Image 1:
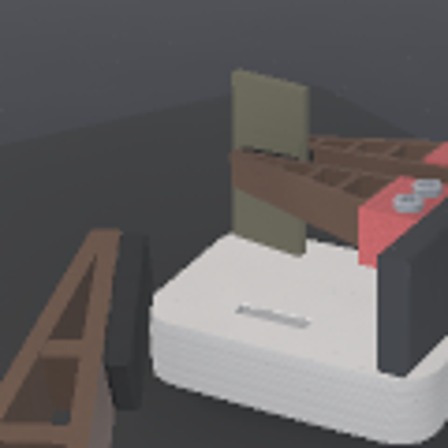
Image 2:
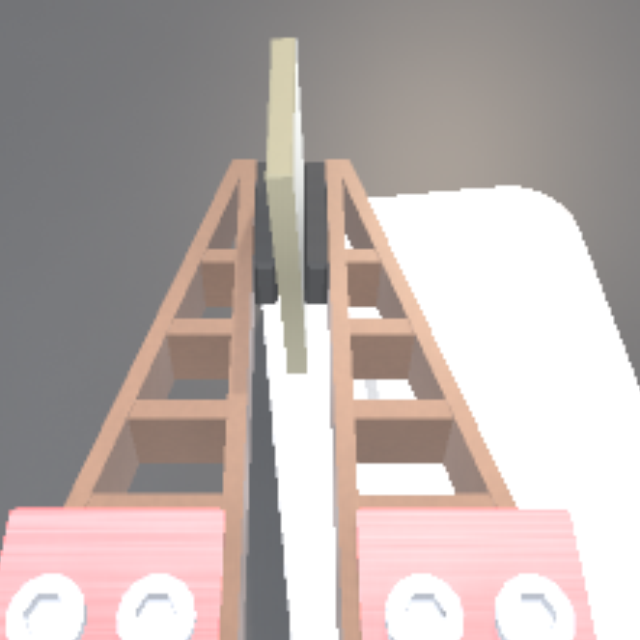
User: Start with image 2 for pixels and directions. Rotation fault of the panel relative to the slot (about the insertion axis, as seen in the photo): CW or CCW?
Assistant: CW
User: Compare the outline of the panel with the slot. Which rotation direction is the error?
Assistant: Clockwise
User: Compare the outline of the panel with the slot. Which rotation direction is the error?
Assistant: Clockwise
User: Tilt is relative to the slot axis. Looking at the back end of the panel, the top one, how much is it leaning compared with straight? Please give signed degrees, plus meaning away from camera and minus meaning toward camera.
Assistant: -3°
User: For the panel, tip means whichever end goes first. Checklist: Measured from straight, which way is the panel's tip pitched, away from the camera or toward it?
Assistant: The tip is pitched 3° away from the camera.
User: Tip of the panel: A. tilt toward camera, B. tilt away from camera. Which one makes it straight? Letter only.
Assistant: A
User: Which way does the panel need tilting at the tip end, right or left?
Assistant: Left
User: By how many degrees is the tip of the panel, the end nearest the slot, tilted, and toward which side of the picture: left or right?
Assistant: 2° to the right
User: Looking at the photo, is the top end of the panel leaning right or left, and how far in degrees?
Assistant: Left, 2°
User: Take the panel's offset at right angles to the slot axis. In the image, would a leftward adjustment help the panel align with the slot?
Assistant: No
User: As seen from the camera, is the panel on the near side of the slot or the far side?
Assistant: near
